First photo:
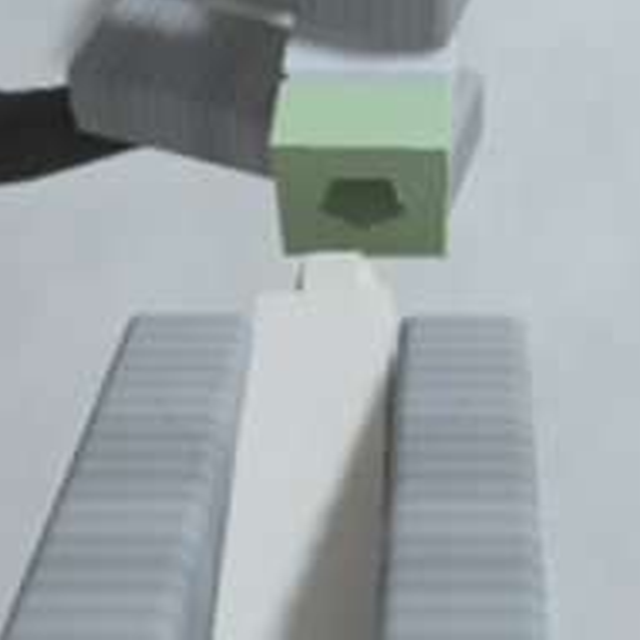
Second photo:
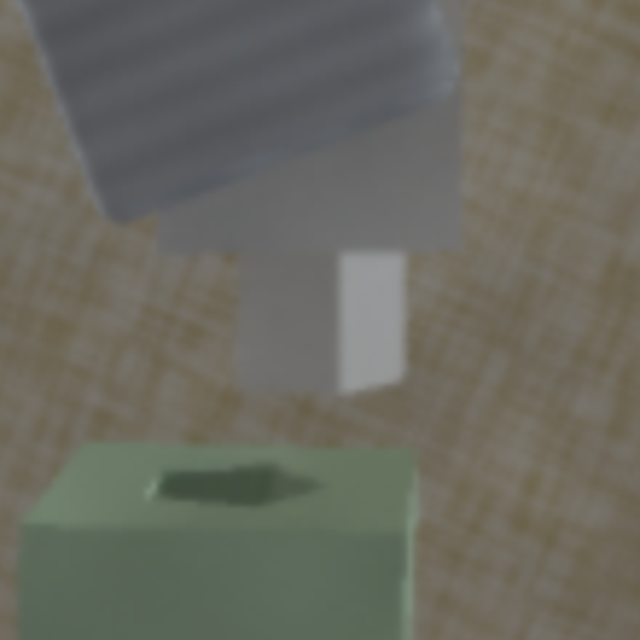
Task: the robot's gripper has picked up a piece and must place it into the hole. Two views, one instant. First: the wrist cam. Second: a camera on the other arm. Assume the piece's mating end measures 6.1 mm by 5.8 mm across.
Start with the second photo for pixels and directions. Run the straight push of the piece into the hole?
Not yet. Tilt the piece's back end 2 degrees closer to the camera, pivoting on its tip. Turn it 3 degrees clockwise, as seen from its back end. Shift the piece 2.7 mm left and 1.9 mm farther from the camera. Then guide it straight in.
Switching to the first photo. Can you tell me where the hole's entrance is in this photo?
[362, 203]
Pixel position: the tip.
[336, 274]
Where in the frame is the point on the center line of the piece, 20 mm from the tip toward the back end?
[315, 558]
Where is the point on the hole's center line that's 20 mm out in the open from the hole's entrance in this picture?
[334, 473]
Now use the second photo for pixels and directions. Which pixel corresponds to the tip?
[313, 382]
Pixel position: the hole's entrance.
[233, 483]
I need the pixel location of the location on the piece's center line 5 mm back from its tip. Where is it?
[313, 238]
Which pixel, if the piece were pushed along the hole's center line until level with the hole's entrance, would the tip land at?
[310, 496]
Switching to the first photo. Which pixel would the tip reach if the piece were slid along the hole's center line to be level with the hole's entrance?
[341, 227]
